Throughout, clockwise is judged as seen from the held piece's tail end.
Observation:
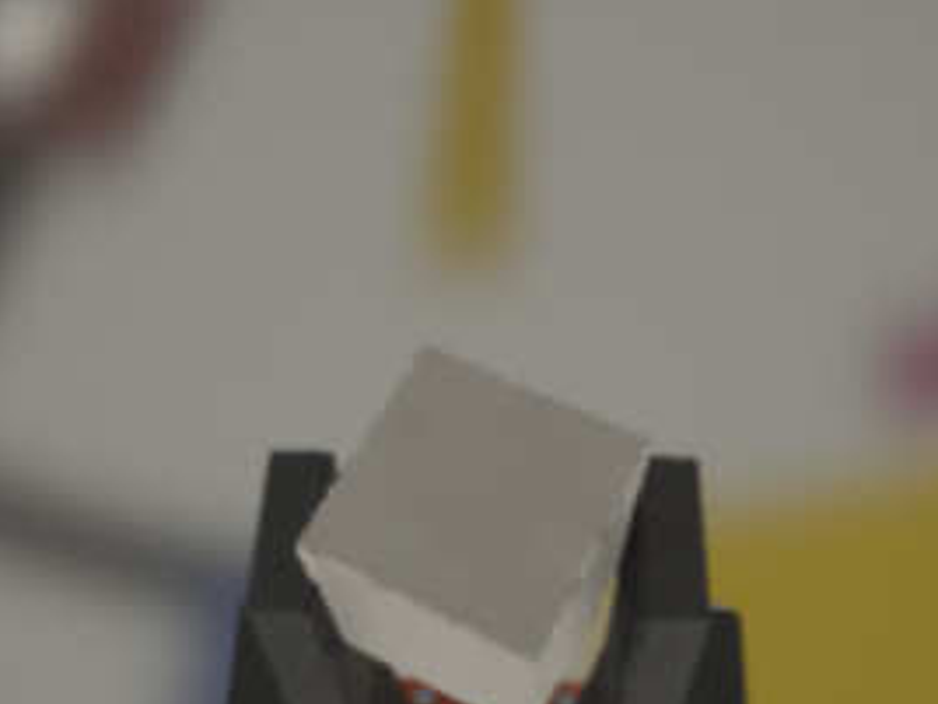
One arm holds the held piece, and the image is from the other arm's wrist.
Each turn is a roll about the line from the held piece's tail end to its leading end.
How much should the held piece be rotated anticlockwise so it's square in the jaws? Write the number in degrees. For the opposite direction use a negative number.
-26
